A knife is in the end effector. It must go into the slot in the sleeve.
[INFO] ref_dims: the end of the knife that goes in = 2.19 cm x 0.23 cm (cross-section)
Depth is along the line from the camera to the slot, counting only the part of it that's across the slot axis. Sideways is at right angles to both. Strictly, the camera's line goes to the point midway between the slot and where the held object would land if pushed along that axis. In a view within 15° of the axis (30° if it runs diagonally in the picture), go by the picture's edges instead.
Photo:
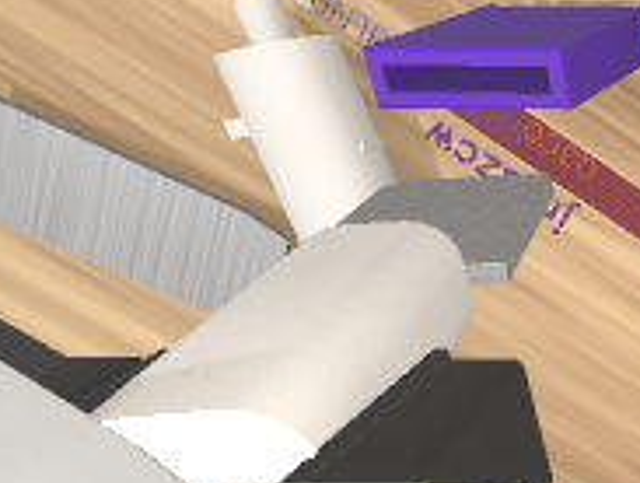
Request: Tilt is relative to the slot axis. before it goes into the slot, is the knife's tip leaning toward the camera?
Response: no

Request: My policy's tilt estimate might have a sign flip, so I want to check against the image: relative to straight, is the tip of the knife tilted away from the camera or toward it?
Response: The tip is tilted away from the camera.

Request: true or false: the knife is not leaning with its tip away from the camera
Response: false

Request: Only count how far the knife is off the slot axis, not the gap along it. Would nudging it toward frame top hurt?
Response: No

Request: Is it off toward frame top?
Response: No

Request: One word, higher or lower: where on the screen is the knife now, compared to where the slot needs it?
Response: lower

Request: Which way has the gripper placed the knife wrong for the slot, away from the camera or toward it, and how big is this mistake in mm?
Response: Away from the camera, 6.5 mm.

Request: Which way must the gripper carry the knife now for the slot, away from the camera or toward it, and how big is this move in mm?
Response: Toward the camera, 6.5 mm.

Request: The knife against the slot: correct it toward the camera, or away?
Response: toward the camera
